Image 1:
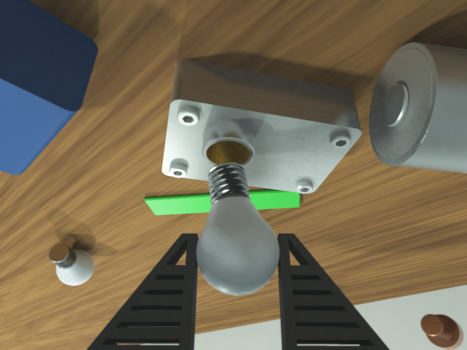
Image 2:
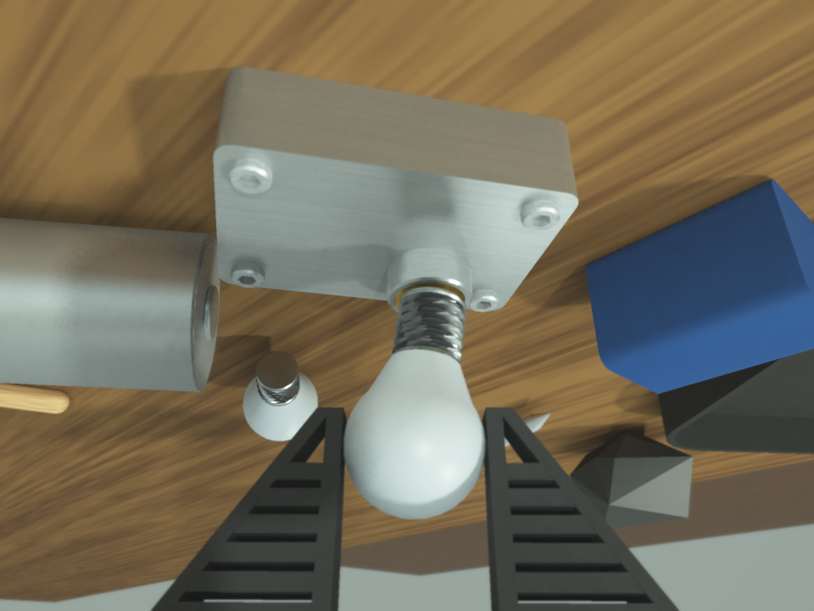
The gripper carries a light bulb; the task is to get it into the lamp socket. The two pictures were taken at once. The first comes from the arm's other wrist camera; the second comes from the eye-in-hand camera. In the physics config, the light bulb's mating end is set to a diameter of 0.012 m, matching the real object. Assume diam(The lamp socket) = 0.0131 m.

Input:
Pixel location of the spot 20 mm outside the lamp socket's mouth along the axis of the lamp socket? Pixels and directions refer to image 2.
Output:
(432, 403)
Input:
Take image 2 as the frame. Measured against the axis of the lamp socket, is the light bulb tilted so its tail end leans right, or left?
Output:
Left
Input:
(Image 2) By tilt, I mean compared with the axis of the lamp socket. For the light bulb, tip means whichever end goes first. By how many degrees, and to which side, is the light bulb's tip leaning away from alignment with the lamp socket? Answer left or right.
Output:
8.2 degrees, right
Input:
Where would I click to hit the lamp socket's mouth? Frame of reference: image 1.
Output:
(228, 154)
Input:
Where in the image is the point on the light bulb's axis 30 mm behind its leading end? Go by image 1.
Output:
(239, 267)
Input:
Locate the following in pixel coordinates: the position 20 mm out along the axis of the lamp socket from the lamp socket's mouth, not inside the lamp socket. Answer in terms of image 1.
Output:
(226, 214)
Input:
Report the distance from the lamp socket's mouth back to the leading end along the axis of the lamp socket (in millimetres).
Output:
3.1 mm
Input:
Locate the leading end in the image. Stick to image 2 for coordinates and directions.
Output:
(433, 302)
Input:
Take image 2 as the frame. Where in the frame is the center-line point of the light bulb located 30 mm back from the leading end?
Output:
(410, 471)
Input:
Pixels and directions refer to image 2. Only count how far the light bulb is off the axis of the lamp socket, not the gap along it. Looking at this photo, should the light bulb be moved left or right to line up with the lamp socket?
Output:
It should be moved left.
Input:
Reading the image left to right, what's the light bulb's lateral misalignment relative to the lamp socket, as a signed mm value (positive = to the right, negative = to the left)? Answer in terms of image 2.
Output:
+0.7 mm
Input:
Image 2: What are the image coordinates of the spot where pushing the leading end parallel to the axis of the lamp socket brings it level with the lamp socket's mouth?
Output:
(433, 287)
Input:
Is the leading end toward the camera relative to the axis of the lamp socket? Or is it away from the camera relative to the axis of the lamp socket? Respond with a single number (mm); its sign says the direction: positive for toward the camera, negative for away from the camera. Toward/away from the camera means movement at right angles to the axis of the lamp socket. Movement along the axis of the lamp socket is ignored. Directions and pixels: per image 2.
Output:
+4.9
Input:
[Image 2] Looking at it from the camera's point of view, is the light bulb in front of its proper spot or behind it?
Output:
front
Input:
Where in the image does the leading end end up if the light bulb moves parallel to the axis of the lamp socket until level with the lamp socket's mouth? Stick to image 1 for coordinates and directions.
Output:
(226, 163)
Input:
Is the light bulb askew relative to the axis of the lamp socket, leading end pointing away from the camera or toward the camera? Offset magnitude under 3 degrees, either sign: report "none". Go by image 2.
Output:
none
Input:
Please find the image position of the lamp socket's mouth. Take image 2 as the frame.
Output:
(429, 300)
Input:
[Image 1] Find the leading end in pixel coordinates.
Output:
(226, 172)
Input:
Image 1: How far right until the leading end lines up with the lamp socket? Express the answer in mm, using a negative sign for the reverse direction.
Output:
+0.3
